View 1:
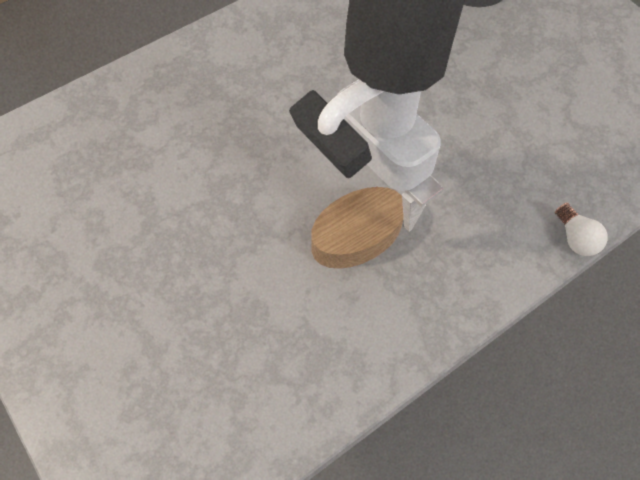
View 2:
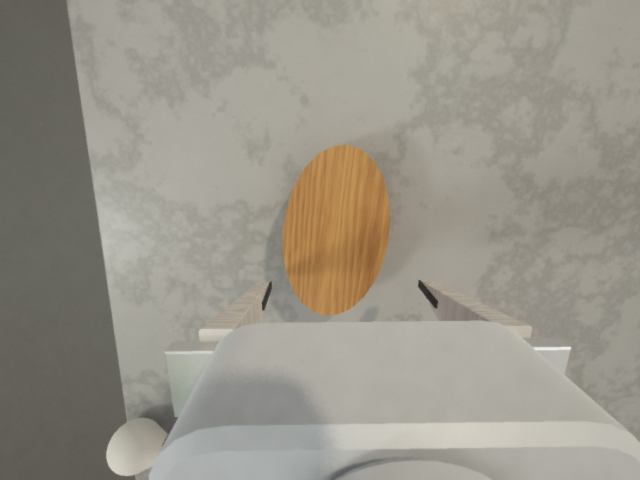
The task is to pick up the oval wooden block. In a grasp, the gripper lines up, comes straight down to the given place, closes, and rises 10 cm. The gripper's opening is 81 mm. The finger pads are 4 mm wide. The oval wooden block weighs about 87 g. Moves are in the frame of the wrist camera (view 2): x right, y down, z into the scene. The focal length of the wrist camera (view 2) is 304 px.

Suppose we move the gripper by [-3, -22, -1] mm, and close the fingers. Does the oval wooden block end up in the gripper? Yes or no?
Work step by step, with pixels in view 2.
Open fingertips: [265, 244] and [412, 243]
Their height above the table: 37 mm
Way in: clear.
Between the pads: nothing. They close 6 mm short of it.
Answer: No
